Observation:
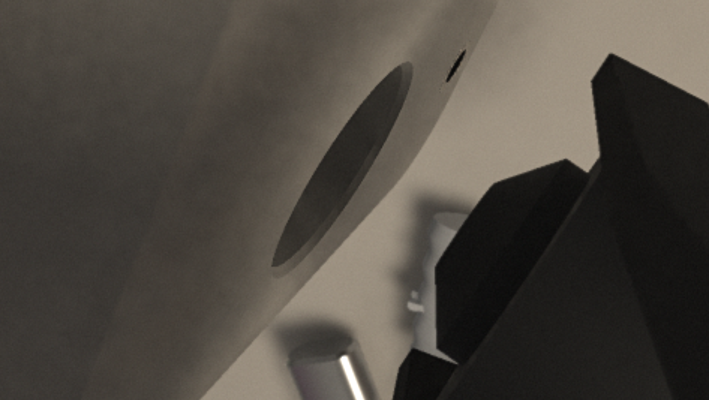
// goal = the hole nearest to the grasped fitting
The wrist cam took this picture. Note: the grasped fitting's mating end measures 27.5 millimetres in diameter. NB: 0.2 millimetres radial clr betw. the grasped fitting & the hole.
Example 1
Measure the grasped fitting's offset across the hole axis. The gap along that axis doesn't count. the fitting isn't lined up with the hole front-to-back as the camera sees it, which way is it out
back, away from the camera
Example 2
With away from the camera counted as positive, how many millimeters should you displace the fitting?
-1.8 mm
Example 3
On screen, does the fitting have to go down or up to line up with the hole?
Down
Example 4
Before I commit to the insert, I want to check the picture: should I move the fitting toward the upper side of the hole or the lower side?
Move it toward the lower side in the picture.
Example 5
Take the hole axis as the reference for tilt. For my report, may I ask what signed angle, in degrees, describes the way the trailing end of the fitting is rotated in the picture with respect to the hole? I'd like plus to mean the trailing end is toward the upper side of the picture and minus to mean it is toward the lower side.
-5°
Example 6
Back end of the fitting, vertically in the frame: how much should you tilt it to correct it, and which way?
5°, up
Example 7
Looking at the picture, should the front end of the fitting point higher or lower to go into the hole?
lower
